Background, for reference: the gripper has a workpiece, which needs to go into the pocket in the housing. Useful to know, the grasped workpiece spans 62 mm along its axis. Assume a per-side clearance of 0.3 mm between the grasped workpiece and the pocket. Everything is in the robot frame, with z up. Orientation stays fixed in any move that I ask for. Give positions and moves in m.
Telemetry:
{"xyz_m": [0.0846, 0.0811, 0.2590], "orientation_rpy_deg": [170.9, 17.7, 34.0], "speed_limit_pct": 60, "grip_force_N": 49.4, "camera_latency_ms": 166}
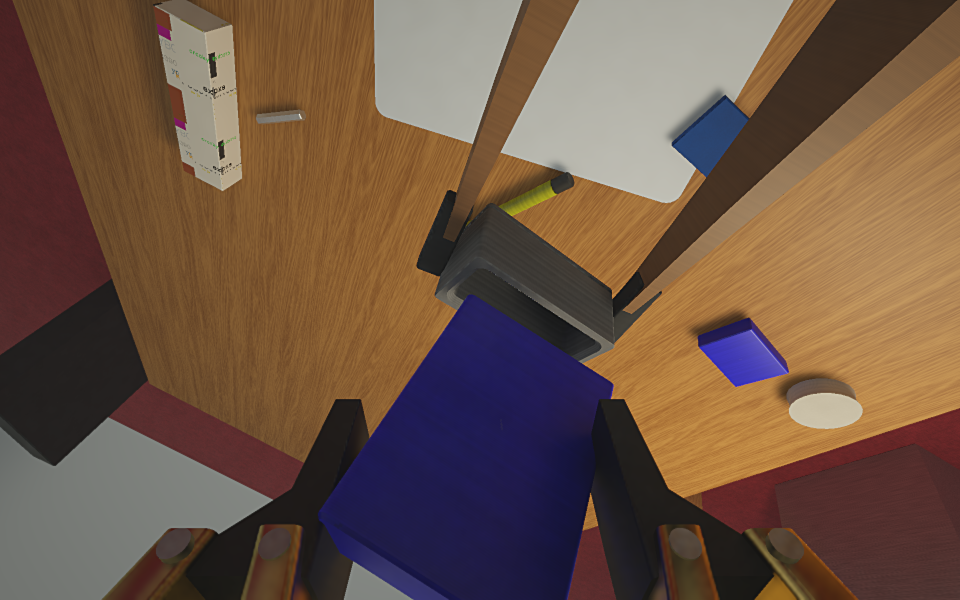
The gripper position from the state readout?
[0.0846, 0.0811, 0.2590]

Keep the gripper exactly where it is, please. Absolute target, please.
[0.0846, 0.0811, 0.2590]
